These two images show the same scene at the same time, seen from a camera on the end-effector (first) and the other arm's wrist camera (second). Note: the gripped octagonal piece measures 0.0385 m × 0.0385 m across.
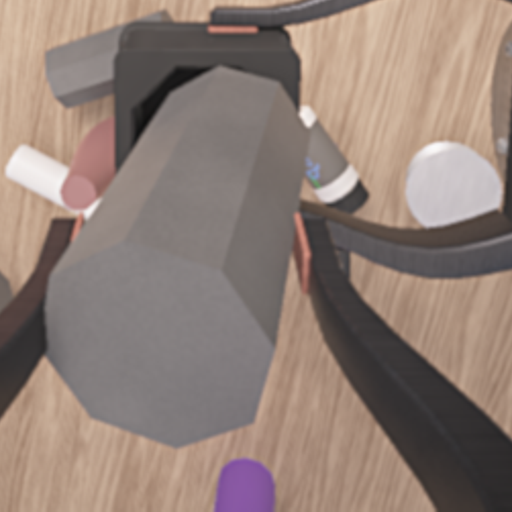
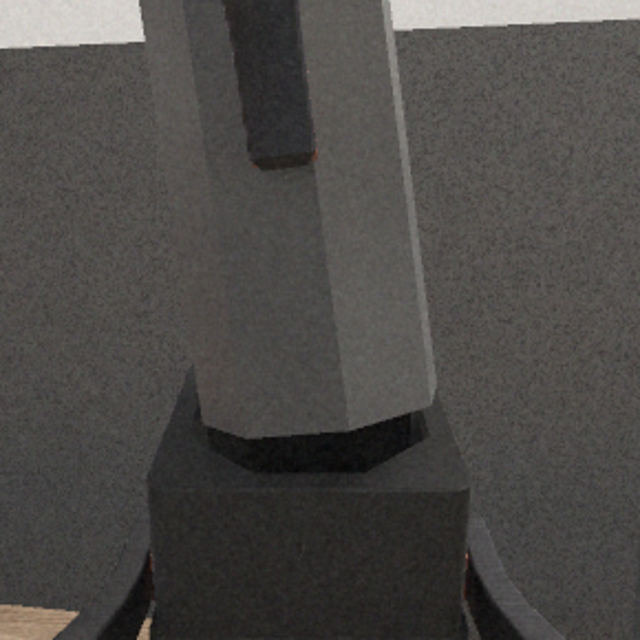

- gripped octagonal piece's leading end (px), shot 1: [233, 138]
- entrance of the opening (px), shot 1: [207, 140]
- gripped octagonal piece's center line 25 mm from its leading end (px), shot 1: [215, 185]
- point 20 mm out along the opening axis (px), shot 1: [208, 166]
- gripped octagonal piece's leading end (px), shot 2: [322, 403]
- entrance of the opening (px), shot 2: [308, 413]
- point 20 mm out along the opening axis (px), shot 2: [308, 310]
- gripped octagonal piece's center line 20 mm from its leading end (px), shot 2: [307, 289]
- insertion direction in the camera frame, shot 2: [0.00, 0.95, 0.32]
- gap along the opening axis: 5.4 mm
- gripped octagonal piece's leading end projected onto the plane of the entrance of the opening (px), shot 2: [322, 431]
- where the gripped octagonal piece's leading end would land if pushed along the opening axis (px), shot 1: [232, 131]
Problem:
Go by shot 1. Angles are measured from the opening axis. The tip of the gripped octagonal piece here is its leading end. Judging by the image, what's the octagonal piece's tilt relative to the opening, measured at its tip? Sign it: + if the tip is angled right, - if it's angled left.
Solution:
14°
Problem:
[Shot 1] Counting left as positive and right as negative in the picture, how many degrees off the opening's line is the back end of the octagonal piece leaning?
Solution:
14°
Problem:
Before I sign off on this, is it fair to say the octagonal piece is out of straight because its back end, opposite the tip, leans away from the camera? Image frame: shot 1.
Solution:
Yes
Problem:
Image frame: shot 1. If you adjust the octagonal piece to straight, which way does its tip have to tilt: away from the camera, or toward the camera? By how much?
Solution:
Away from the camera, 6 degrees
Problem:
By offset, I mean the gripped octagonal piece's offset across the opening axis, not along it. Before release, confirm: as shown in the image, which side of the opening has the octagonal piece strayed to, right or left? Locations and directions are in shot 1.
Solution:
Right
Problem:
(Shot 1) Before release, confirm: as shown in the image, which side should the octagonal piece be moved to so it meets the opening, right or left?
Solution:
Left
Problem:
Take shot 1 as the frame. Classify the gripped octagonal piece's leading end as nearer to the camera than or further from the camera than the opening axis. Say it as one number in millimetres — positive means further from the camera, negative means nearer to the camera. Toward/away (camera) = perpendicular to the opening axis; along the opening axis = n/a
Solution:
-1.5
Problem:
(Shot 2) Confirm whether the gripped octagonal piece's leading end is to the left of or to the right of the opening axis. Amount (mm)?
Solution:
2.5 mm right
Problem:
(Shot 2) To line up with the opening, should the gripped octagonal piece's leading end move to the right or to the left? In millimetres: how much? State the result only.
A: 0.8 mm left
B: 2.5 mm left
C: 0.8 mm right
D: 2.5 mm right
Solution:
B
